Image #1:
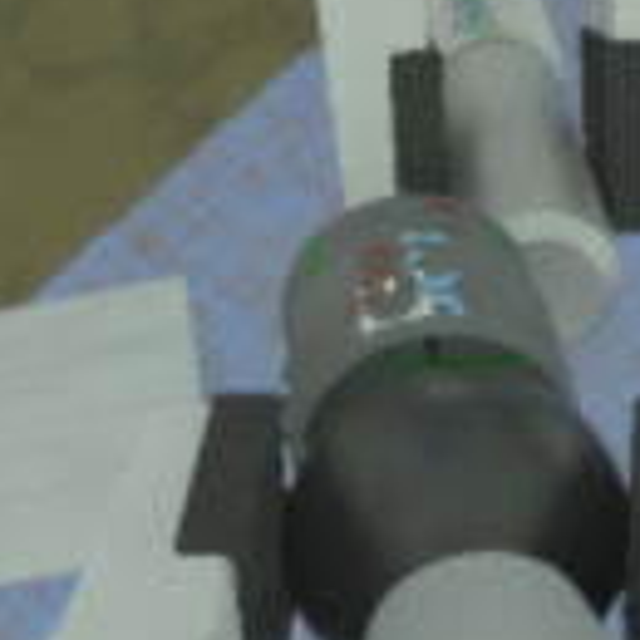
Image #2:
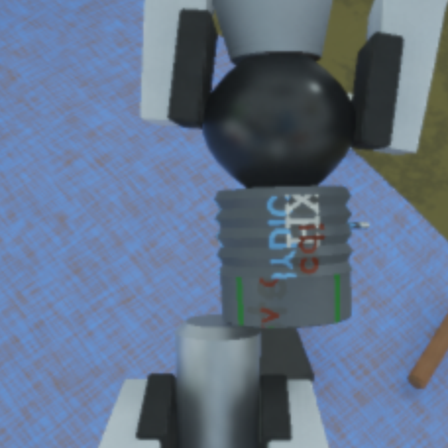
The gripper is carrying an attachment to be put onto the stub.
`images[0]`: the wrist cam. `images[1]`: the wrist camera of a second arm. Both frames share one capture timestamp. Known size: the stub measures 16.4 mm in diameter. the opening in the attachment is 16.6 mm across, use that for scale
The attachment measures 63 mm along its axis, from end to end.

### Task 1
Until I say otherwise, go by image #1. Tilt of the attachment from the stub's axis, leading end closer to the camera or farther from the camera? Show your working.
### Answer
If it were straight, the attachment would be seen about 29° from end-on
It's seen about 31° from end-on
Its back end leans 31 - 29 = 2° farther from the camera, so its leading end points closer to the camera
=> Closer
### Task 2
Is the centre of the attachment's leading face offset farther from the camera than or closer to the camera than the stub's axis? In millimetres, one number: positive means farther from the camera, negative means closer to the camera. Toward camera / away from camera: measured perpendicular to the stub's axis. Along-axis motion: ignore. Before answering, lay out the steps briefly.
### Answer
Image #1: leading end at (407, 305), stub at (542, 295)
Image #2: leading end at (287, 317), stub at (217, 320)
Let g be the gap along the axis, d the offset away from image #1's camera, and s the offset to the right in image #1
s ≈ -13.1 mm
In image #1 it looks -2.1 mm out along the axis: 0.49 g + 0.87 d + 0.07 s = -2.1
In image #2 it looks 0.8 mm out along the axis: 0.98 g + 0.2 d - 0.02 s = 0.8
Solving: g = 0.9 mm, d = -1.9 mm
=> -1.9
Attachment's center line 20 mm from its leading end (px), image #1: (431, 421)
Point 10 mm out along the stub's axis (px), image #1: (554, 346)
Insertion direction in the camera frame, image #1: [-0.07, -0.61, 0.79]
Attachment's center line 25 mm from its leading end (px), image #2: (282, 185)
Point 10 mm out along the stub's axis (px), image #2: (217, 269)
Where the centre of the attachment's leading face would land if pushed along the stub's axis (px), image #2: (286, 322)
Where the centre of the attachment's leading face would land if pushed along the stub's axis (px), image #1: (407, 300)
